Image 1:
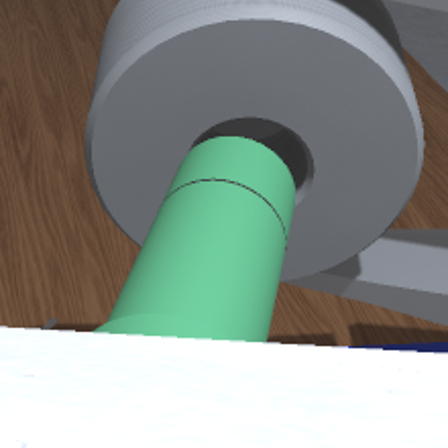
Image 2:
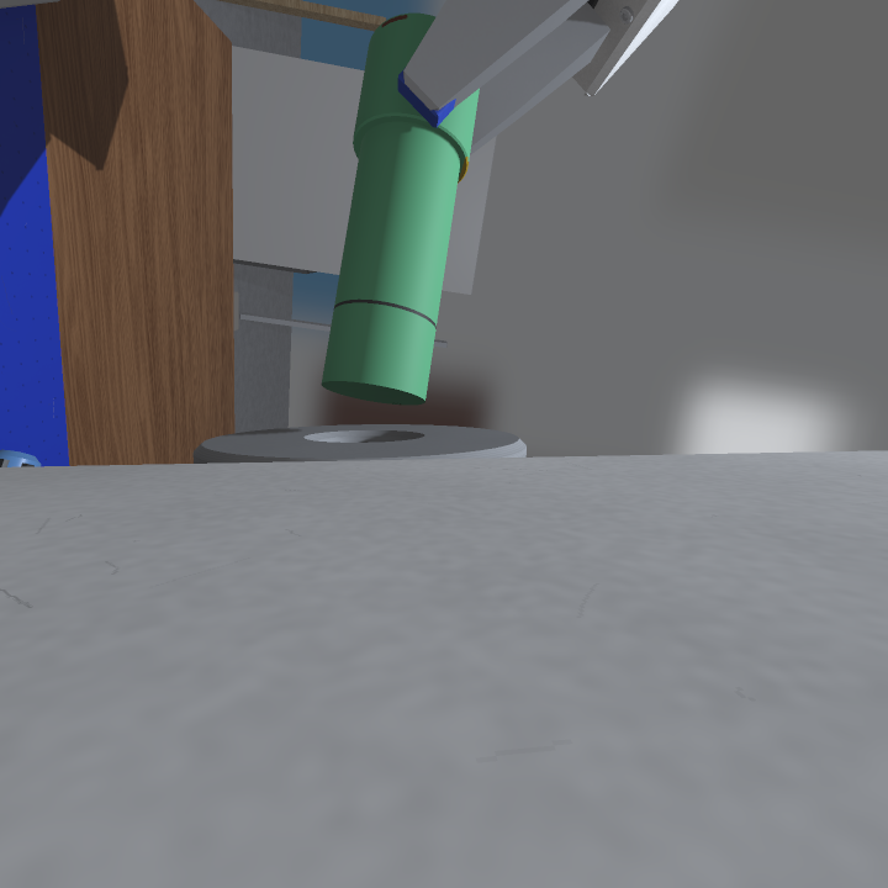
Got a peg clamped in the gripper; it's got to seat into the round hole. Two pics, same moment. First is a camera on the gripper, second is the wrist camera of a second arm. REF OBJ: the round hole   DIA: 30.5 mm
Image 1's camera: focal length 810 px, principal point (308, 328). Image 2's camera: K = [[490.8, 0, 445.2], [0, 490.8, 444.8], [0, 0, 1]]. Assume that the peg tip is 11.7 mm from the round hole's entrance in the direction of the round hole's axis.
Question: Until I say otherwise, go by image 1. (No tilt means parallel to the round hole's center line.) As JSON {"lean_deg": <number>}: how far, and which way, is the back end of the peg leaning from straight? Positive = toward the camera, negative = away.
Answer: {"lean_deg": 11}
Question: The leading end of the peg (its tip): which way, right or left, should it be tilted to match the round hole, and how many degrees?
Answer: Left, 9°
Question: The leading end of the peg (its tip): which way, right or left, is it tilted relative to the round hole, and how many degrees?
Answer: Right, 9°
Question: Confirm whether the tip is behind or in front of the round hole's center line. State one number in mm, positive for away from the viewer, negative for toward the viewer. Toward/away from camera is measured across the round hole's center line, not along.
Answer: -3
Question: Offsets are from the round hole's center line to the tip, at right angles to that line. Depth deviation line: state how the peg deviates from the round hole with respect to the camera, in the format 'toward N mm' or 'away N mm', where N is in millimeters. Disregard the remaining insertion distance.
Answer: toward 3 mm
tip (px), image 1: (235, 192)
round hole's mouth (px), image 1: (249, 172)
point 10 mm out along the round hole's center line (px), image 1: (250, 197)
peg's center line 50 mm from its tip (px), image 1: (195, 313)
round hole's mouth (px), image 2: (365, 435)
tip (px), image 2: (374, 394)
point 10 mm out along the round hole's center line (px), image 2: (364, 400)
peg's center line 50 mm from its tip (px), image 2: (399, 230)
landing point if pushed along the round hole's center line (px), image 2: (374, 434)
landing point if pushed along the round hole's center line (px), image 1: (235, 163)
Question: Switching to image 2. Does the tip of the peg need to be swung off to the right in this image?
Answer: Yes.
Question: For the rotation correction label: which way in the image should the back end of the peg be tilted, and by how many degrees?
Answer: Left, 10°
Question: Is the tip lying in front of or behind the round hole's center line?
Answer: behind
